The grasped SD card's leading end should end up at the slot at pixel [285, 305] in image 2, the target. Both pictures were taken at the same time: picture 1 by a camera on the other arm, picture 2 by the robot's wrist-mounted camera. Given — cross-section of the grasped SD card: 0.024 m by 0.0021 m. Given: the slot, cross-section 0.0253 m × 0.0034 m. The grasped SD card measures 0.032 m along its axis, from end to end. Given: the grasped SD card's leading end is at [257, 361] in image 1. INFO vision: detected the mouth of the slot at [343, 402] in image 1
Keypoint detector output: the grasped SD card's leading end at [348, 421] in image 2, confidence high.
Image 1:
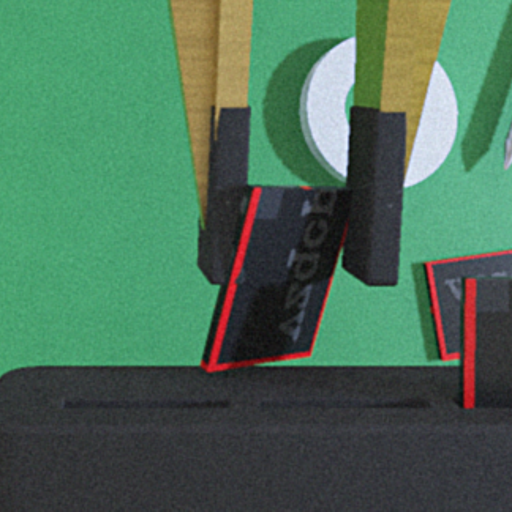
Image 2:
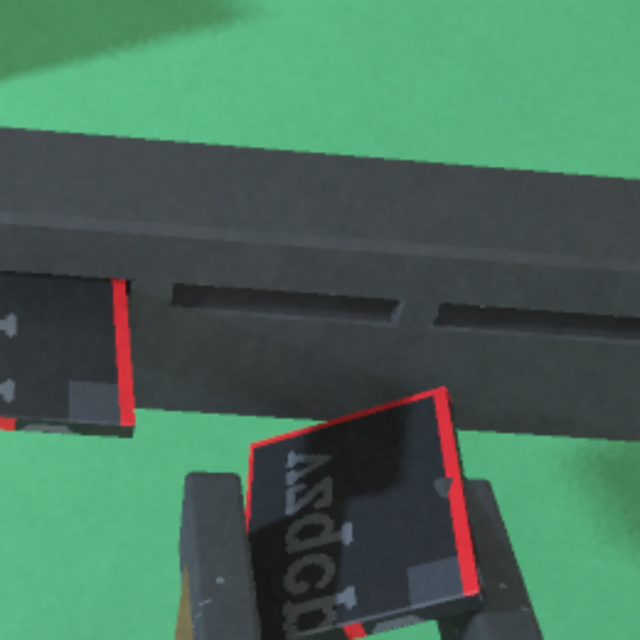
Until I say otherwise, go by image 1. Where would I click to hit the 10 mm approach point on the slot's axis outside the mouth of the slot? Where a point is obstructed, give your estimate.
[344, 337]
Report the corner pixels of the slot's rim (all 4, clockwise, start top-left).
[258, 398], [422, 398], [430, 406], [262, 406]
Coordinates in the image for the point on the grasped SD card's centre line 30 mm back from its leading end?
[301, 198]
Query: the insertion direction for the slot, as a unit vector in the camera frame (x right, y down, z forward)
[0.00, 1.00, 0.03]
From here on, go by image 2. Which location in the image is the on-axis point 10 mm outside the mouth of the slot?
[300, 373]
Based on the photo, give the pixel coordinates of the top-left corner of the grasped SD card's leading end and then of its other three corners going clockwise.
[250, 442], [444, 385], [451, 399], [257, 456]
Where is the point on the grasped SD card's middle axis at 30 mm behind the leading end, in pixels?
[357, 614]
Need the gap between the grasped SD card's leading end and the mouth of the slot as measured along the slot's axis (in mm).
1.2 mm
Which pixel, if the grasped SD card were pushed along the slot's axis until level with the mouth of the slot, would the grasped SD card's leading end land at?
[346, 414]
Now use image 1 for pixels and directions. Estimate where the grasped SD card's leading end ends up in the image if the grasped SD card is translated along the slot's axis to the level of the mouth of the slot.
[257, 368]
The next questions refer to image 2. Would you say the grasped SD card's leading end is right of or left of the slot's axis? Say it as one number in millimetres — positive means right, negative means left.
3.8
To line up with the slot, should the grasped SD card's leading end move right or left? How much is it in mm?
left, 3.8 mm
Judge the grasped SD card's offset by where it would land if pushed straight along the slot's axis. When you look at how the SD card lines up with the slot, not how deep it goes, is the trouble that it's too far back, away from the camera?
Yes
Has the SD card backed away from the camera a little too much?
Yes
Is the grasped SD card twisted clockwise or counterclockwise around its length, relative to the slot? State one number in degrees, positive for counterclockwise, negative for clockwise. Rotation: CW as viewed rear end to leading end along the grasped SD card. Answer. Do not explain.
34
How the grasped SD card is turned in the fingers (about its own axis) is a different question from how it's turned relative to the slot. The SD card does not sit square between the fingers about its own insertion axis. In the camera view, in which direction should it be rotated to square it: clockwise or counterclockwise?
Clockwise
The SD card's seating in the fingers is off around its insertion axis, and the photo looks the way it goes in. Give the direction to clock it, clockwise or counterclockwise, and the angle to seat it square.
clockwise, 28°
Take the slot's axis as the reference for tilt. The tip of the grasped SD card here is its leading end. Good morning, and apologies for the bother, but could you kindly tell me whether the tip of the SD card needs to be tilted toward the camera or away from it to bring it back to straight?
Toward
